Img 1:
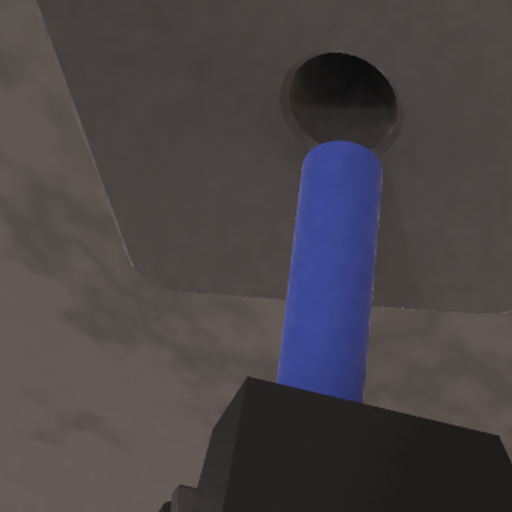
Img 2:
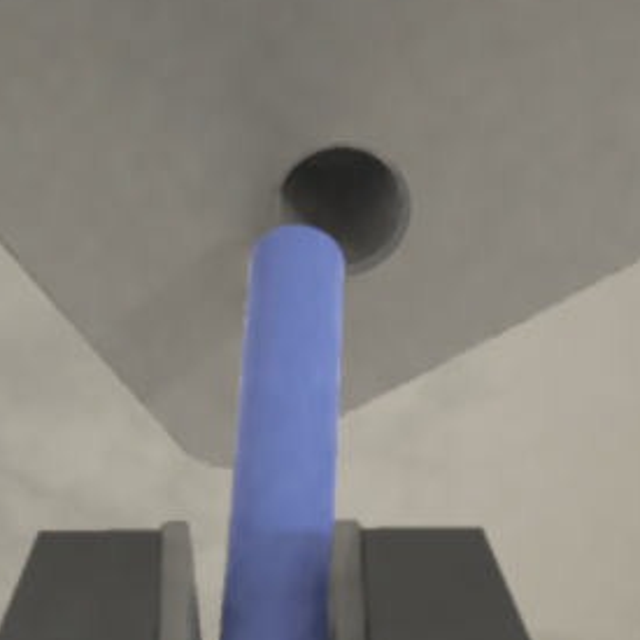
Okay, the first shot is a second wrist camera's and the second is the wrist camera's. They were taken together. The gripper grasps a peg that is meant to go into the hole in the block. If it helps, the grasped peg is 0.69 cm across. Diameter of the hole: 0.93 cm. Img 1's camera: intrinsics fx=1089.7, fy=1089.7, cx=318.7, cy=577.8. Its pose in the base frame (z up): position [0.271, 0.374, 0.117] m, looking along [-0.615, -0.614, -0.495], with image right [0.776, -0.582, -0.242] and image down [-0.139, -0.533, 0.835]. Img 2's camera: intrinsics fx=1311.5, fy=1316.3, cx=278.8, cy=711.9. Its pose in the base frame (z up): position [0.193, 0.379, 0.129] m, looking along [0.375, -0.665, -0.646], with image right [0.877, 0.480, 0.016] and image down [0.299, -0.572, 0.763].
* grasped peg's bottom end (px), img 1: [342, 171]
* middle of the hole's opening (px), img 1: [341, 109]
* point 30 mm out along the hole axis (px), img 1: [241, 377]
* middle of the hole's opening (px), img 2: [339, 212]
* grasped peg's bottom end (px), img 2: [296, 263]
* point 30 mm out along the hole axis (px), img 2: [362, 478]
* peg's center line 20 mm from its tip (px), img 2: [284, 478]
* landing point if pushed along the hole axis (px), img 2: [295, 243]
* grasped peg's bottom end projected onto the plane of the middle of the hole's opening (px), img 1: [349, 150]

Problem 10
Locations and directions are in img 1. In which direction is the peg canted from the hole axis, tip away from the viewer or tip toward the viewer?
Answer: toward

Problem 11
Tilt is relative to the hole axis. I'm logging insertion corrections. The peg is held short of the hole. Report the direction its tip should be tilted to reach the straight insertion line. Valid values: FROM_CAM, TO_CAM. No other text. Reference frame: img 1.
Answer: FROM_CAM

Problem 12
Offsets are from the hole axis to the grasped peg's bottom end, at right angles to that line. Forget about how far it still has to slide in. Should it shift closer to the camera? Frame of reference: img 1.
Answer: Yes

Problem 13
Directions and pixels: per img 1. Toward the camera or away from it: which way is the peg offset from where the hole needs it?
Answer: Away
